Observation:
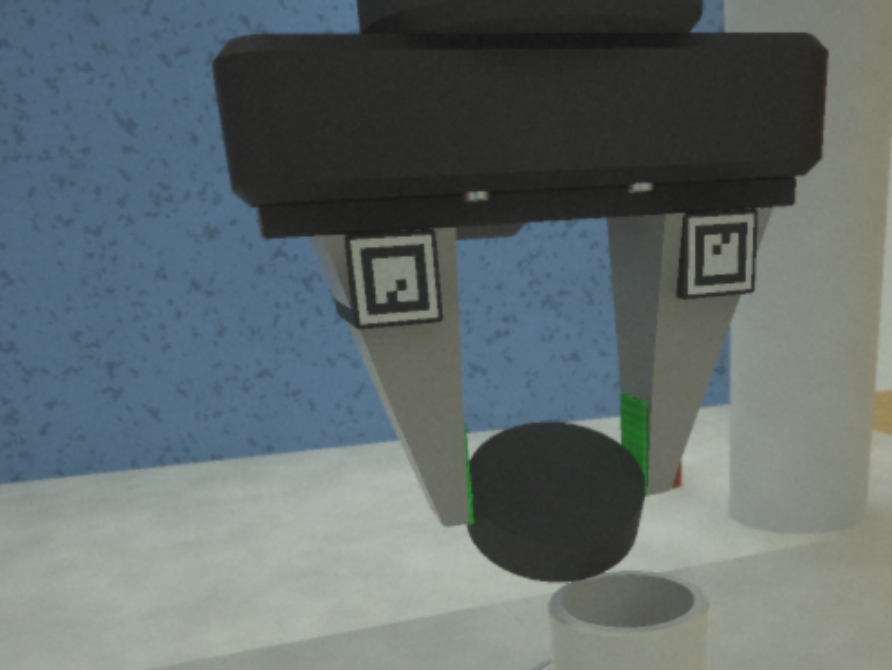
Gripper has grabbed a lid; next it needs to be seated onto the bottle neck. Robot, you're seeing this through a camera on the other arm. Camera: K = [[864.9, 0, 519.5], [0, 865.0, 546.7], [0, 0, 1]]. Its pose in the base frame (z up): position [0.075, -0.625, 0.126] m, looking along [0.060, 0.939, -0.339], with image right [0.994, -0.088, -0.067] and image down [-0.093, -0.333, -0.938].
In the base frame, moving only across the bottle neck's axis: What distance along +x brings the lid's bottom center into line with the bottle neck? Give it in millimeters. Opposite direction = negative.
15.4
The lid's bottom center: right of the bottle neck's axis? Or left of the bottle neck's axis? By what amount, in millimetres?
17.1 mm left
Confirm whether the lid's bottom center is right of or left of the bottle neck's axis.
left
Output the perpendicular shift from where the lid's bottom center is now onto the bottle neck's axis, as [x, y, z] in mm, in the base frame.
[15.4, -12.6, 0.0]
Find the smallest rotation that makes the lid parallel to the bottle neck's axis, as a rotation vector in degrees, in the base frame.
[-27, -4, 0]
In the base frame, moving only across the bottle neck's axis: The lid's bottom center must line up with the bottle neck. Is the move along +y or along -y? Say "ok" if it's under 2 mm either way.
-y
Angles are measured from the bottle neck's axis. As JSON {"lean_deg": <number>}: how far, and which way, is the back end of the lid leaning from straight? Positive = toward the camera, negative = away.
{"lean_deg": 27}
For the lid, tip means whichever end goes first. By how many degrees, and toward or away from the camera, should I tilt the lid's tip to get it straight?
27 degrees, toward the camera.
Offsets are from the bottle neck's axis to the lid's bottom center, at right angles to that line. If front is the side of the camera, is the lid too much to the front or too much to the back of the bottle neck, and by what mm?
Too much to the back, 10.2 mm.
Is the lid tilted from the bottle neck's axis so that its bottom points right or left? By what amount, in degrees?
8° left
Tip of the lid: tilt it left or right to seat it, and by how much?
Right by 8°
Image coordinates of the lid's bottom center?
[551, 518]
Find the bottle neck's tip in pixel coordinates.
[627, 599]
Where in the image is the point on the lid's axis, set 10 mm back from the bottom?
[555, 487]
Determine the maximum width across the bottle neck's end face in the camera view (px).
155
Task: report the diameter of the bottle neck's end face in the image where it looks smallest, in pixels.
62
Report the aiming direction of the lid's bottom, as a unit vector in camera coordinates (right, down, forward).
[-0.04, 0.68, 0.73]
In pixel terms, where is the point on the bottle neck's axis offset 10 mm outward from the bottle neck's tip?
[626, 559]
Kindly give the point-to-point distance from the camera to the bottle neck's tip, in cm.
20.5 cm
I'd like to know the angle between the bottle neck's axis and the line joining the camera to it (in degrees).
66
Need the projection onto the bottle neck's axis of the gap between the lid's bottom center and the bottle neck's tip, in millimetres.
17.5
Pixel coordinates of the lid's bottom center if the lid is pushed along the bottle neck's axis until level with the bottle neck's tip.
[555, 585]
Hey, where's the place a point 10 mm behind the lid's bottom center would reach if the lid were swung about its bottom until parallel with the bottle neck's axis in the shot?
[549, 477]
